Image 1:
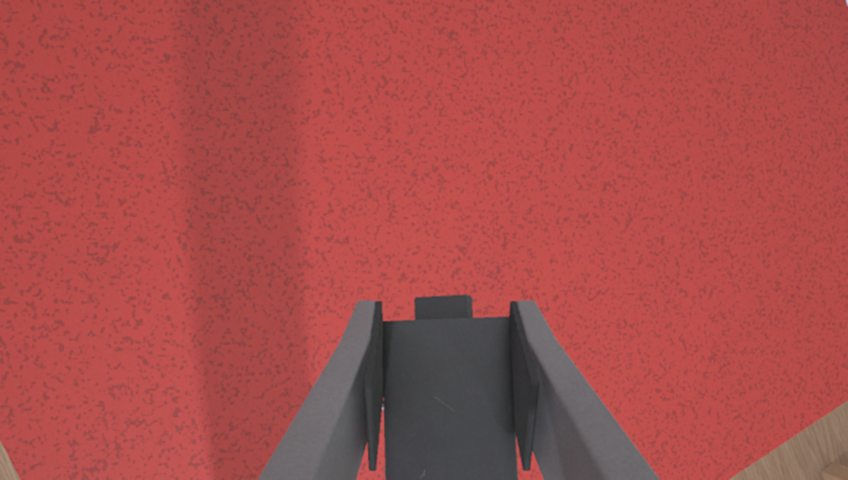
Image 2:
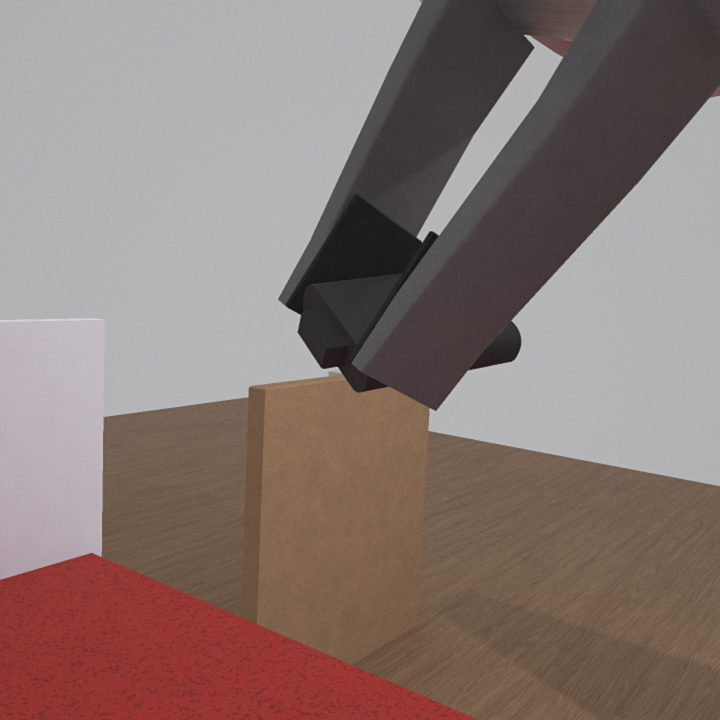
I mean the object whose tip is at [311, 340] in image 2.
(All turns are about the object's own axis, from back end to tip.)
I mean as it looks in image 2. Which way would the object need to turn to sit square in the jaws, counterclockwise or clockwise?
Counterclockwise
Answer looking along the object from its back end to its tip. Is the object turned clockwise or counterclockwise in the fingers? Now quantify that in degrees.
Counterclockwise, 16.9 degrees
